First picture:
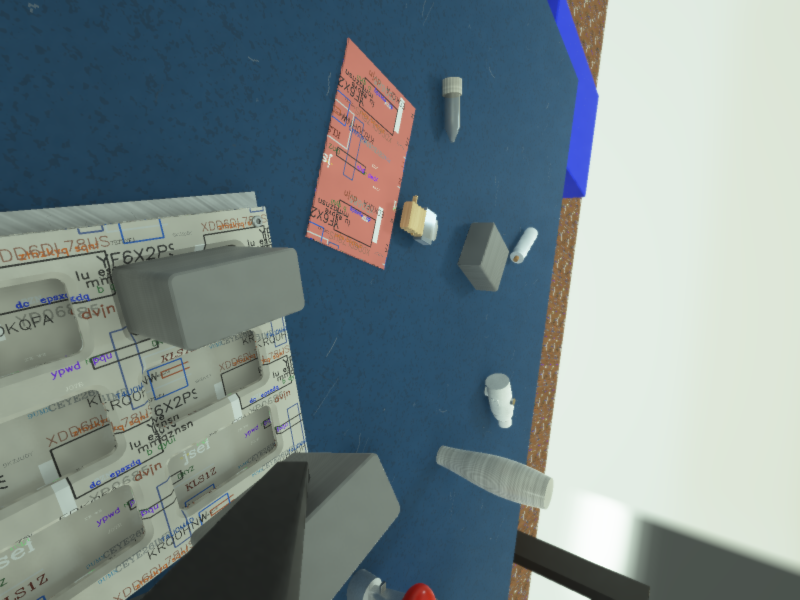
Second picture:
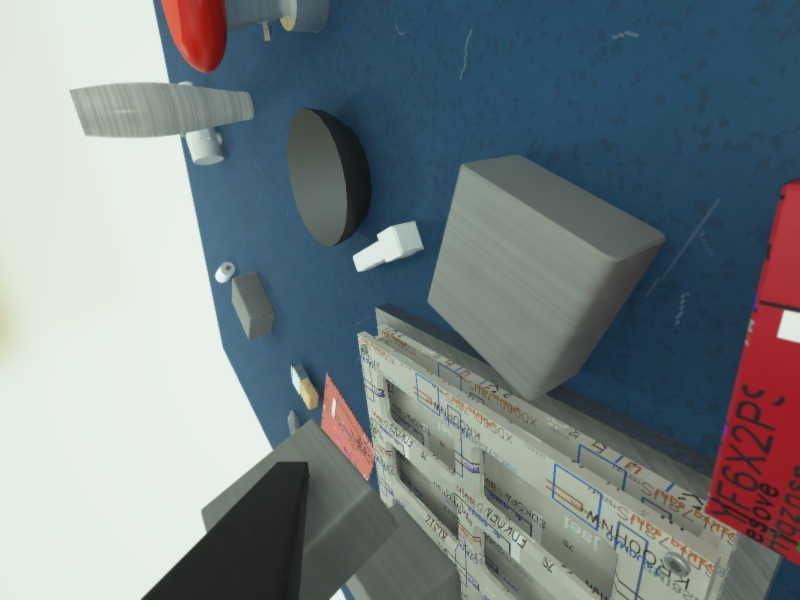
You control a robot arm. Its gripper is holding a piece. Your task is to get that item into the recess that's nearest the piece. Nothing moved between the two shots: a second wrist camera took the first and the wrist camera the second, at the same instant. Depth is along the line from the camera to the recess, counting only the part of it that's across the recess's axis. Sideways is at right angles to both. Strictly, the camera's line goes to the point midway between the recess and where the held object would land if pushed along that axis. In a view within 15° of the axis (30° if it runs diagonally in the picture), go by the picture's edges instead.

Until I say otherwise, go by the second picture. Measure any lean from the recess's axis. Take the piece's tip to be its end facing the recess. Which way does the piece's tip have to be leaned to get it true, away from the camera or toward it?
Away
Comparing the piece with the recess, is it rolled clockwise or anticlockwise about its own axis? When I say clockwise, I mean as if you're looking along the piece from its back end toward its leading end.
Anticlockwise
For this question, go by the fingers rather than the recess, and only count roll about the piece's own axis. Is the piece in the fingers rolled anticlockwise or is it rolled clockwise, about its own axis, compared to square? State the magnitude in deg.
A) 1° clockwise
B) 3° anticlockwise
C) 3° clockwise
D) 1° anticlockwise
B
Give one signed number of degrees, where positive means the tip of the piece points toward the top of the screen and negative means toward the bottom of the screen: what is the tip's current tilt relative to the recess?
13
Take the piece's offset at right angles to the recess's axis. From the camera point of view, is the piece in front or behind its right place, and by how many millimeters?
In front, 12.0 mm
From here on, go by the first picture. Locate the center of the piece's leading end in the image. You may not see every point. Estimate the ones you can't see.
x=261, y=515
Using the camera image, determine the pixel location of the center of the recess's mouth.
x=231, y=455
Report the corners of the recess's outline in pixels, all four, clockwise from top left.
x=168, y=462, x=272, y=404, x=281, y=449, x=183, y=515
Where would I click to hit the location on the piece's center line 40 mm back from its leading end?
x=332, y=529
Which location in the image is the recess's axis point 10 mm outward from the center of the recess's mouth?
x=245, y=463
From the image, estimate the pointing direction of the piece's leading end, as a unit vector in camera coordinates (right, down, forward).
[-0.74, 0.22, 0.64]
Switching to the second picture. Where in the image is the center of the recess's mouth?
x=412, y=425
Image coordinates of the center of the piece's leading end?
x=352, y=467
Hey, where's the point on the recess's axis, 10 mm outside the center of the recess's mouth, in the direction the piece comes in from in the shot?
x=392, y=436
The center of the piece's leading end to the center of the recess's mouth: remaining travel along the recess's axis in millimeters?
32.7 mm
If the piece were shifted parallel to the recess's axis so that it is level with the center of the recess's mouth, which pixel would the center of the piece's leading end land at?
x=427, y=424
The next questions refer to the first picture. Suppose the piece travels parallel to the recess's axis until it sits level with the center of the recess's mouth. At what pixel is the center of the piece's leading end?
x=211, y=483
